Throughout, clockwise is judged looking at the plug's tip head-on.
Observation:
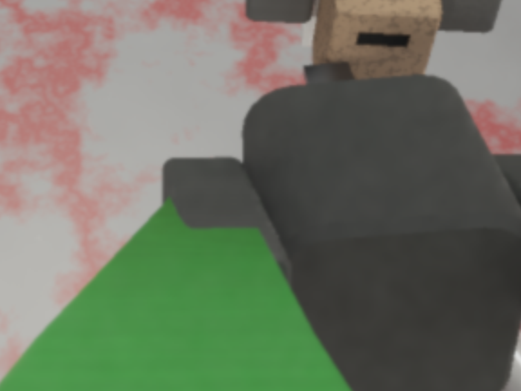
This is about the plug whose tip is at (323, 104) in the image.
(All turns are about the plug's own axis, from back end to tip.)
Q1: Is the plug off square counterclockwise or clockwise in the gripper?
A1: Clockwise
